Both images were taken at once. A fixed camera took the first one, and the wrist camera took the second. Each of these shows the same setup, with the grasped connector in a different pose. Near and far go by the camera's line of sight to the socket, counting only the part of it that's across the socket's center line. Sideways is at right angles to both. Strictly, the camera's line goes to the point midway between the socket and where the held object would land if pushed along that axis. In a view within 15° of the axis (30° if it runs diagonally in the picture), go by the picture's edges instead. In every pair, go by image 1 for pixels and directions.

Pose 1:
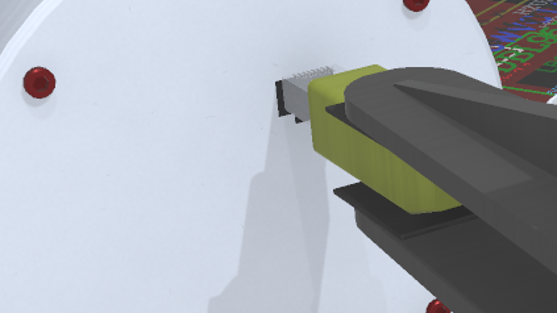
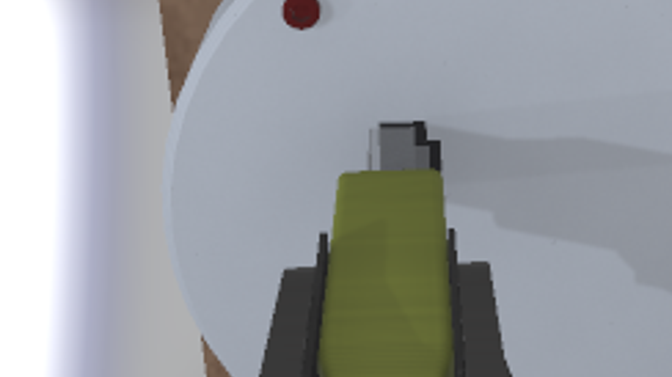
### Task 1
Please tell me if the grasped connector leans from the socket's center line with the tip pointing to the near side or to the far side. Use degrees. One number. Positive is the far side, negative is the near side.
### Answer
0
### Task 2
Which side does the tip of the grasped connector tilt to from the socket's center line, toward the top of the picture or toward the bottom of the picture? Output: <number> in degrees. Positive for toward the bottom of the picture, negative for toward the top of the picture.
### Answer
0
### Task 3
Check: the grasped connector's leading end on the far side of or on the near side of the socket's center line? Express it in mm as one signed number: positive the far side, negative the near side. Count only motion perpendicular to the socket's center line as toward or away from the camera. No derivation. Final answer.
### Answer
-0.7
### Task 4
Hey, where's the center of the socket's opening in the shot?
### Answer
[305, 92]
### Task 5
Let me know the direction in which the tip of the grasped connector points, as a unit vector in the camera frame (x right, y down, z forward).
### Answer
[-0.52, -0.34, 0.79]

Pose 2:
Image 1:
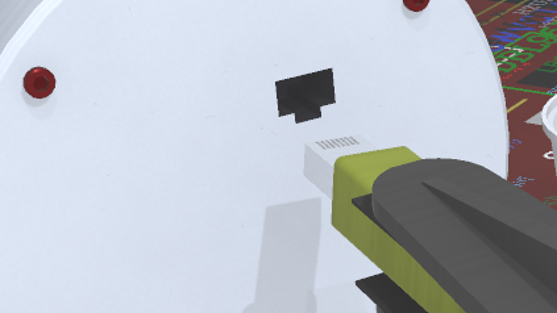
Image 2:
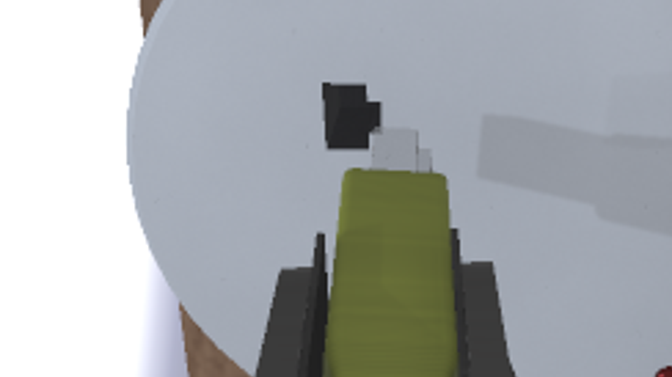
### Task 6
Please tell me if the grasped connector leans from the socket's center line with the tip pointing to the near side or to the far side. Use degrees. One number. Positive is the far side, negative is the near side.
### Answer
-3
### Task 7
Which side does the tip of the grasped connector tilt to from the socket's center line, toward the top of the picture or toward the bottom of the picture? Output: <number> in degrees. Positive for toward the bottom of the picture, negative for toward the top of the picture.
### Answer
-4
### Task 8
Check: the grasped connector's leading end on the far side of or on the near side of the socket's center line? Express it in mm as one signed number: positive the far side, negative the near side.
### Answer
+5.1
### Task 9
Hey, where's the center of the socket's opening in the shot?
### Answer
[305, 92]
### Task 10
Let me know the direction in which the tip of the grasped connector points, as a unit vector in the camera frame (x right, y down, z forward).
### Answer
[-0.51, -0.42, 0.75]

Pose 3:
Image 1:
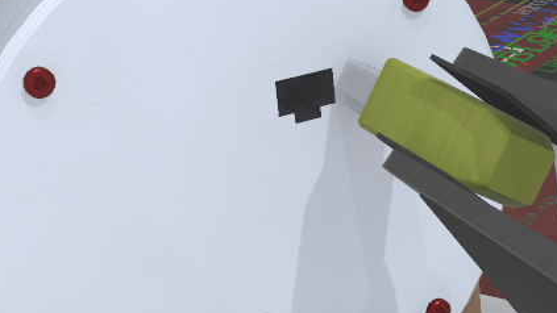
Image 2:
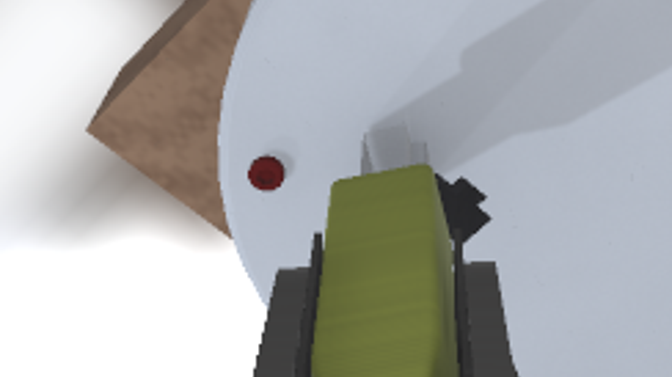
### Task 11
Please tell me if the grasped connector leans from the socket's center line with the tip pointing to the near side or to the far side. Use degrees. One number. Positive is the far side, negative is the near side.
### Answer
0
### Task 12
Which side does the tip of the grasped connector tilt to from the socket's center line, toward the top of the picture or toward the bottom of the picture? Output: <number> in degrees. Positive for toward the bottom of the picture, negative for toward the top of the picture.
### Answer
0
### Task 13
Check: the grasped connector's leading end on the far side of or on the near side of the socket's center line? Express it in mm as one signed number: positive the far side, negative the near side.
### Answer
+10.2
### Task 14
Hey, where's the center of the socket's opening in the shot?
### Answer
[305, 92]
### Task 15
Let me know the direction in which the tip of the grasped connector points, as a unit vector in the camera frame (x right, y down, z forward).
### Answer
[-0.52, -0.34, 0.79]

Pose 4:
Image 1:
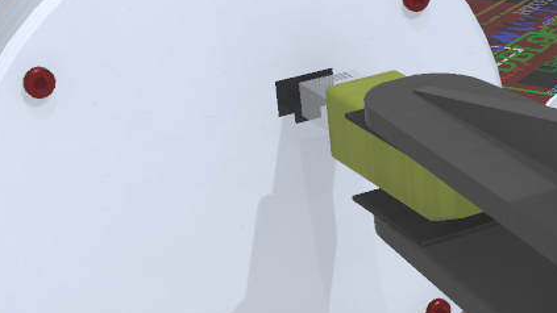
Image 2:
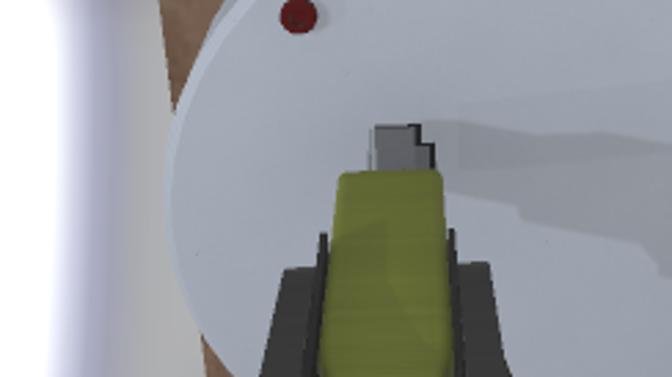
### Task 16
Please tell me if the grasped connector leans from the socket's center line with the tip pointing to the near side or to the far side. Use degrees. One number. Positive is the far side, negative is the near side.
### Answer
0
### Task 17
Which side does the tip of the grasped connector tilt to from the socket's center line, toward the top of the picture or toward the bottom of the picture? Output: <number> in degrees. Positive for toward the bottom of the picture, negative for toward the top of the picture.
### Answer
0
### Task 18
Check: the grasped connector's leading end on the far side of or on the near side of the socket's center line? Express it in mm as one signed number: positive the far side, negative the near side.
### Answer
+1.4
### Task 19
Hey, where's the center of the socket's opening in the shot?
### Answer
[305, 92]
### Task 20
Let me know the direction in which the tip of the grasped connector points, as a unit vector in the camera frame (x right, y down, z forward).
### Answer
[-0.52, -0.34, 0.79]

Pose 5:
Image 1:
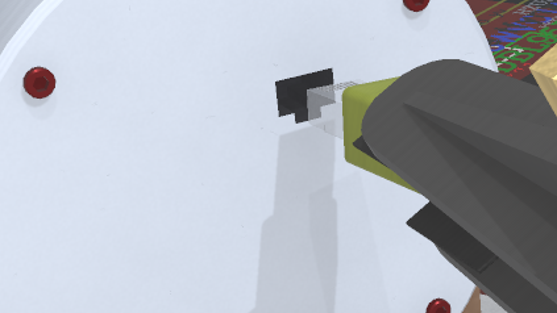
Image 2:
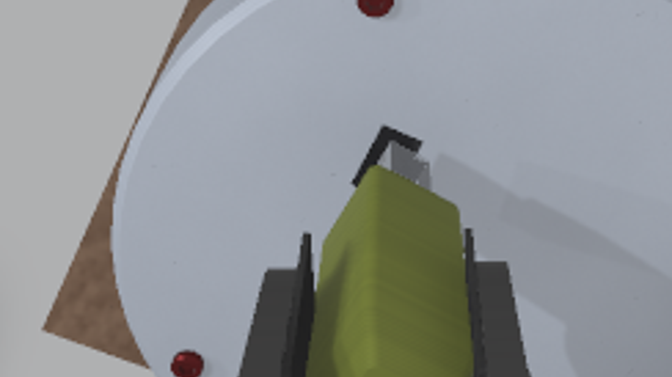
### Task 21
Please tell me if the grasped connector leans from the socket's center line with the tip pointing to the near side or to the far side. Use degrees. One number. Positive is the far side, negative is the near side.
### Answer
-3
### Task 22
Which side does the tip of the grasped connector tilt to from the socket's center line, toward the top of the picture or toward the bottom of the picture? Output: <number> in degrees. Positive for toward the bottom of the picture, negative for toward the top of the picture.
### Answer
+5
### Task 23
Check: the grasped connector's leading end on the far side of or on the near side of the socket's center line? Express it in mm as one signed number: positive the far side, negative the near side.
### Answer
+1.5
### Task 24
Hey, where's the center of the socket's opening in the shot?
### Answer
[305, 92]
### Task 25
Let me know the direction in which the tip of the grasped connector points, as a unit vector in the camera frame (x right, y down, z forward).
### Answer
[-0.59, -0.27, 0.76]

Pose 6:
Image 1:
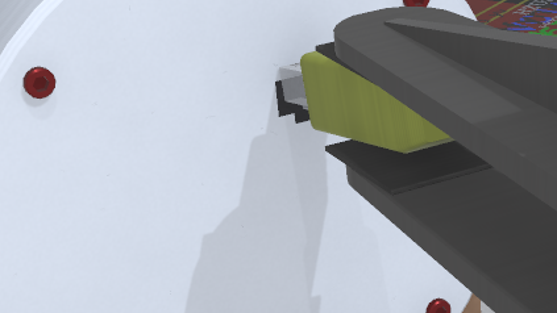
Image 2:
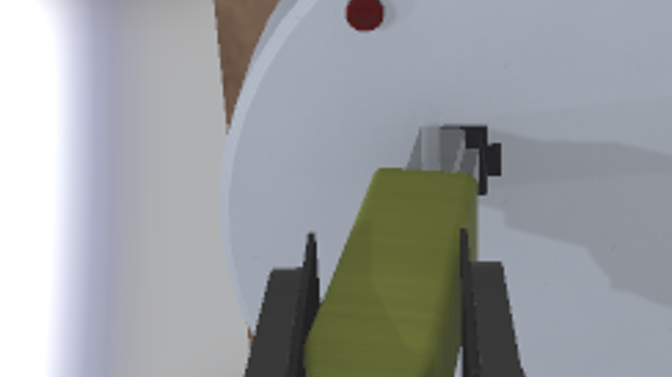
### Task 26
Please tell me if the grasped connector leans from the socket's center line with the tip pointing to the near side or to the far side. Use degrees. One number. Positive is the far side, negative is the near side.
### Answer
+8
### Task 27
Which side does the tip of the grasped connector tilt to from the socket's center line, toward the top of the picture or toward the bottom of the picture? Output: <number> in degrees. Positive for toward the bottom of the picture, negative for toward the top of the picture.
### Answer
+8
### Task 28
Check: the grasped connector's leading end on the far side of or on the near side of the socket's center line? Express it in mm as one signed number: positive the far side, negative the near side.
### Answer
-1.5
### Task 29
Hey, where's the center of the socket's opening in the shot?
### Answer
[305, 92]
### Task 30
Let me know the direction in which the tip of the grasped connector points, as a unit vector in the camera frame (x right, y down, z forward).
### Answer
[-0.48, -0.17, 0.86]
